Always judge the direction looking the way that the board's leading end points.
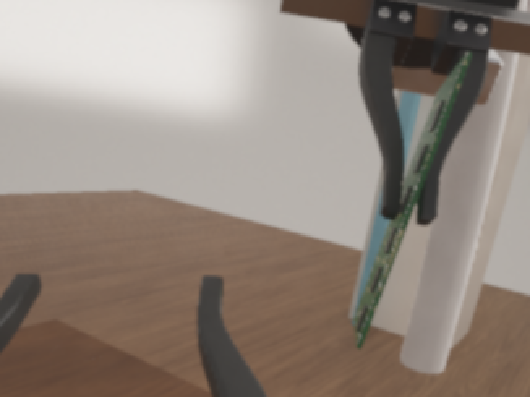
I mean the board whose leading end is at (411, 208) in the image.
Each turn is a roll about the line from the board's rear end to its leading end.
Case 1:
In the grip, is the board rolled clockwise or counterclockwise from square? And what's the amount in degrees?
counterclockwise, 8.1°
